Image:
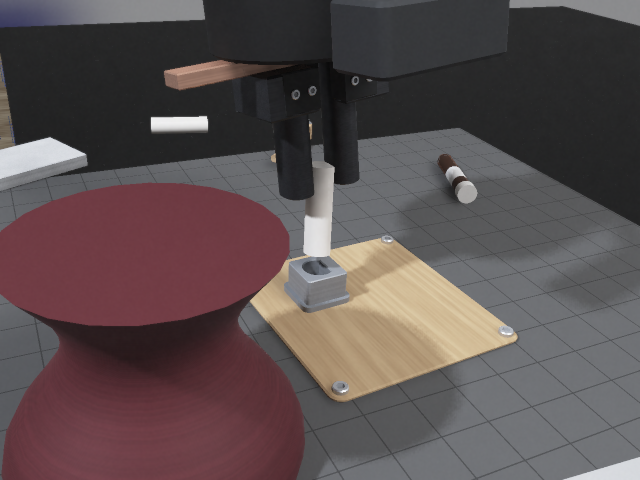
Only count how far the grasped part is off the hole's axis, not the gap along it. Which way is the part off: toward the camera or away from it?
Away from the camera, 1.6 mm.
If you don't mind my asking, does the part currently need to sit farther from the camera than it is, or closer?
closer
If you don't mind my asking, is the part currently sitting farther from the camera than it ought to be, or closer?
farther
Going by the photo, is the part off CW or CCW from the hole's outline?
It's off 9° CW.
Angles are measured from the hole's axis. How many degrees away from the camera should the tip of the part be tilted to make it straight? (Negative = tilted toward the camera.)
8°
